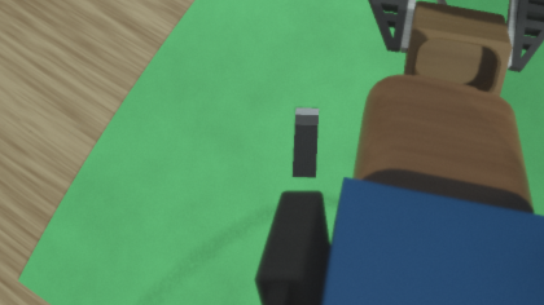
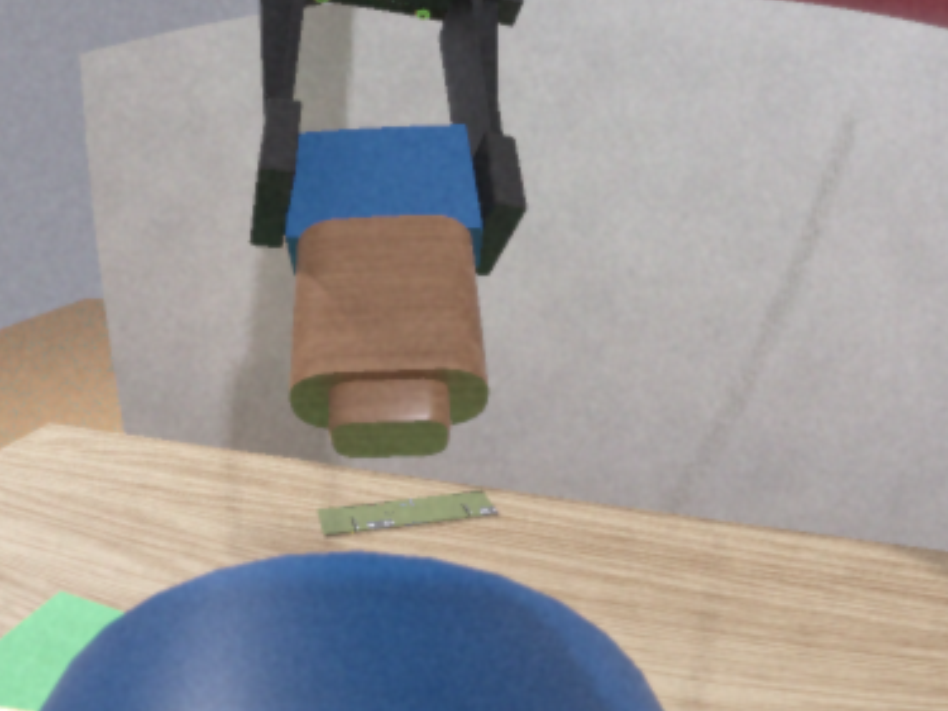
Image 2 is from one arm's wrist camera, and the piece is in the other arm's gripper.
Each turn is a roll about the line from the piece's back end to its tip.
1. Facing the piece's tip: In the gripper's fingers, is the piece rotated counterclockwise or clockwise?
counterclockwise
